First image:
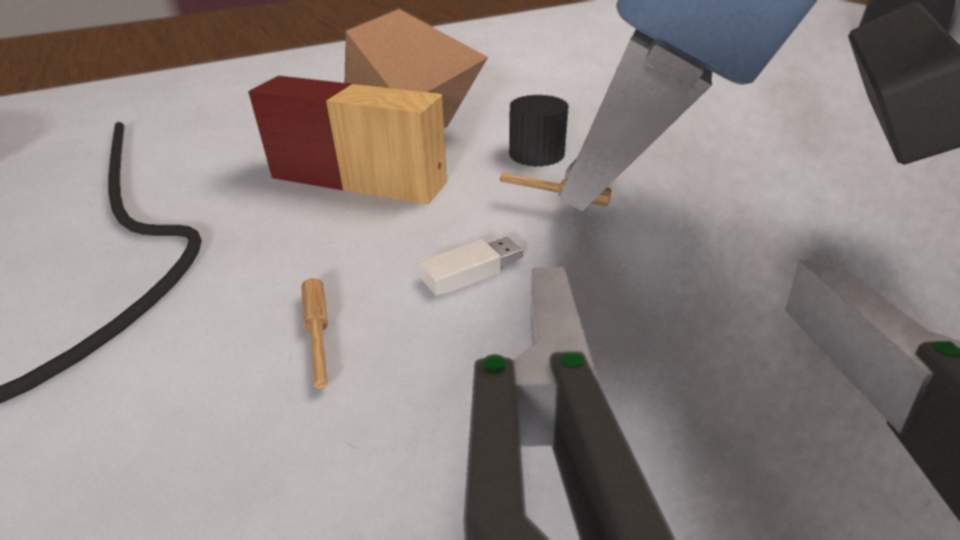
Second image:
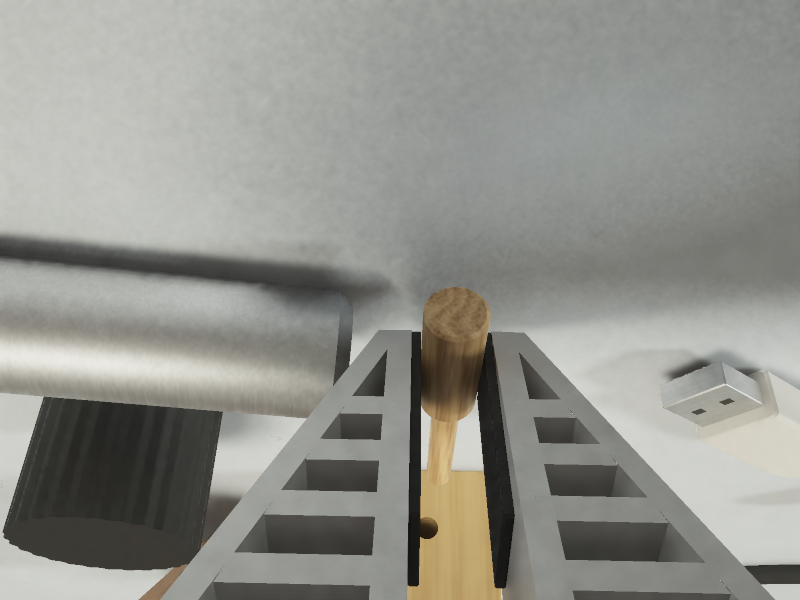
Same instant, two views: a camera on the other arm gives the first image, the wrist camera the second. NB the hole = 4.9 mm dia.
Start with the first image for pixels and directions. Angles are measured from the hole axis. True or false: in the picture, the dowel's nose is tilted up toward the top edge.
True

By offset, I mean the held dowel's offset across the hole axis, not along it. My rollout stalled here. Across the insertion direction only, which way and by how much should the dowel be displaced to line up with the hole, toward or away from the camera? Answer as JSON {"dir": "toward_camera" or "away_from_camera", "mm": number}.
{"dir": "away_from_camera", "mm": 1.0}
